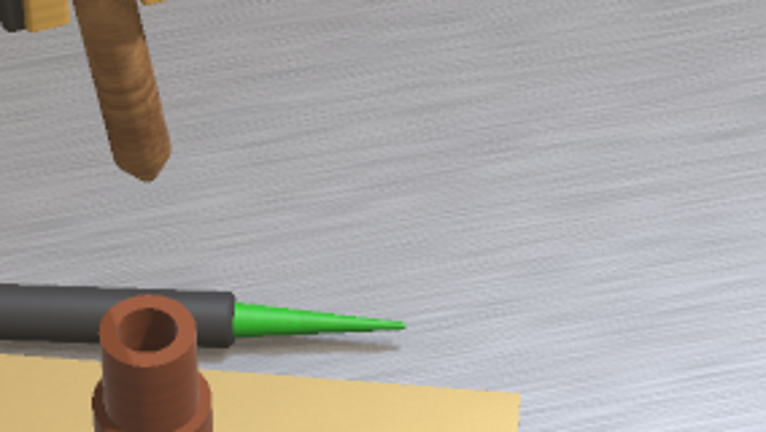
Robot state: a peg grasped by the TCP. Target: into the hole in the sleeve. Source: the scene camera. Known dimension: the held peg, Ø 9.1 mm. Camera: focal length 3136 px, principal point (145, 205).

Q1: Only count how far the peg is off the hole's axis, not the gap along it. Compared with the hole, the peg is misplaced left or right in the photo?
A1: Right

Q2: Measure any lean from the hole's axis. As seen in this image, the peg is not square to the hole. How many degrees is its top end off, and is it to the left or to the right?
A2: 7 degrees, to the left

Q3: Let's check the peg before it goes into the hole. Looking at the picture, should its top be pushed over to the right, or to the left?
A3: Right

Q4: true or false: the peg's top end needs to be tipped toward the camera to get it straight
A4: false

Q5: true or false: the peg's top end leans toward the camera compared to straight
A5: true

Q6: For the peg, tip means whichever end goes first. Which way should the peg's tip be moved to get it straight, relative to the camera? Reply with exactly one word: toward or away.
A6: toward

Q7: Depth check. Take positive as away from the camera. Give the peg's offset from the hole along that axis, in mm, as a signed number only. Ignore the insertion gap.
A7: +14

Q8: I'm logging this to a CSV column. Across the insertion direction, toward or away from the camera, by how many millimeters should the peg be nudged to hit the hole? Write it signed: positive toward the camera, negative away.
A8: 14

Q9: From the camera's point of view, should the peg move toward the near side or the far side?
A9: Toward the near side.
